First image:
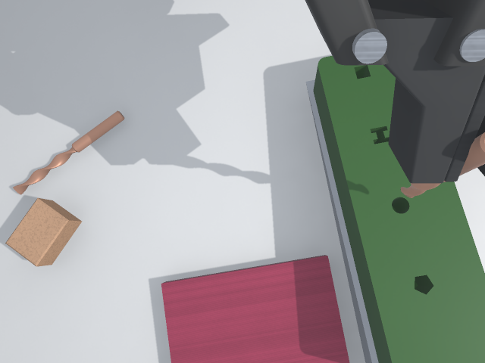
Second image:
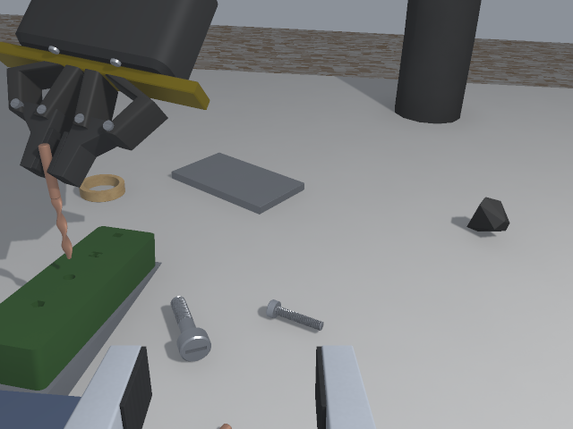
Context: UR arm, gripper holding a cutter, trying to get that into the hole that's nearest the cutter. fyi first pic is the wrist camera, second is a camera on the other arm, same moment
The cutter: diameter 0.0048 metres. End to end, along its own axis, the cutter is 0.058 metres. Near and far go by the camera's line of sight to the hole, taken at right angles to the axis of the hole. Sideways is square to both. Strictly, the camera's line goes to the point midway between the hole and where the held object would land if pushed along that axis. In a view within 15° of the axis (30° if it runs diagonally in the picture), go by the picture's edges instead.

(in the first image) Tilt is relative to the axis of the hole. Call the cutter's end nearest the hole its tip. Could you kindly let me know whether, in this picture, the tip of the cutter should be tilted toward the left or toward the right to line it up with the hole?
The tip should be tilted toward the left.
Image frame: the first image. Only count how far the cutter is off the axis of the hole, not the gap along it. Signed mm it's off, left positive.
0.8 mm
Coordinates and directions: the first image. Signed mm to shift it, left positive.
-0.8 mm
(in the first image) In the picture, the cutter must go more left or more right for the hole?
More right
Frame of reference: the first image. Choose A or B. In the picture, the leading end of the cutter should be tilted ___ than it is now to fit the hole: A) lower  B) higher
A
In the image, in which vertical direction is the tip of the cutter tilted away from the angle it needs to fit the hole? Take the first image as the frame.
Up
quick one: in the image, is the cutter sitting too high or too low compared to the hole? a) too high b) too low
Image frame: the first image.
a
